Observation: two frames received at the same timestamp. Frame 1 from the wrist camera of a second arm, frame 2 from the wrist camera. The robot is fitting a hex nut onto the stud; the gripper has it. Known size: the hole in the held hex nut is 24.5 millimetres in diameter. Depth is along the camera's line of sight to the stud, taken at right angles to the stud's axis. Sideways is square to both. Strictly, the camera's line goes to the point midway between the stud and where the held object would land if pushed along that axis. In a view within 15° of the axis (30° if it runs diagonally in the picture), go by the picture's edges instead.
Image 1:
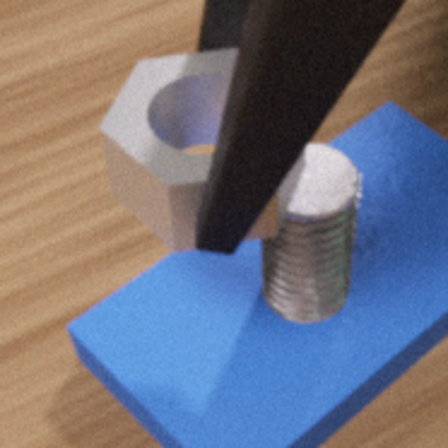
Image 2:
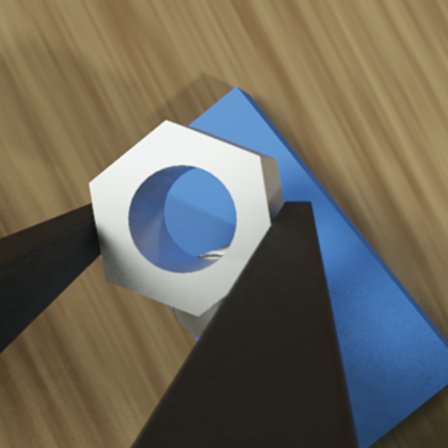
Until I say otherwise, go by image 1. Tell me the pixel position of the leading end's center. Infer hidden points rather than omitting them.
(210, 182)

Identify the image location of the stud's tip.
(309, 178)

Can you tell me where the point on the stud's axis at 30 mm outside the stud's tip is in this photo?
(312, 74)

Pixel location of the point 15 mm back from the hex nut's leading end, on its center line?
(207, 132)

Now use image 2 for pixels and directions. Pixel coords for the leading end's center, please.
(211, 212)

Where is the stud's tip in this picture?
(213, 298)

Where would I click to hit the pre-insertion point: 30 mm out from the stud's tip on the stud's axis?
(164, 327)

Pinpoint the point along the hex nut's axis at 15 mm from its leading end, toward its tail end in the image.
(190, 217)

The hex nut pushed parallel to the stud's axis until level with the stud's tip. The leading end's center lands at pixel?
(212, 212)

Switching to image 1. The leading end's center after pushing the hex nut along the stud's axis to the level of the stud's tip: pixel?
(210, 184)

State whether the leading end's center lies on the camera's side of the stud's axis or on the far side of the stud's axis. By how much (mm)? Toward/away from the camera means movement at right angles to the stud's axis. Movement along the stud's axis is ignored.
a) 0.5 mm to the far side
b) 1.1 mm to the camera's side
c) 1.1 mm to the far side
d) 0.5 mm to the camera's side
b

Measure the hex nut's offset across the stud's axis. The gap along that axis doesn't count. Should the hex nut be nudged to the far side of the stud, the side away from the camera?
Yes

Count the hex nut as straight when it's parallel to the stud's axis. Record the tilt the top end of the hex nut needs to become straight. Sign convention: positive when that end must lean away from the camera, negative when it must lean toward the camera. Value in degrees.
-2°

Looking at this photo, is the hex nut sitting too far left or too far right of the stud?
It's sitting too far left.

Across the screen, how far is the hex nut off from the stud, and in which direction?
22.6 mm to the left

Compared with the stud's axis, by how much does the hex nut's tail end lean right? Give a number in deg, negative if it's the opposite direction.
1
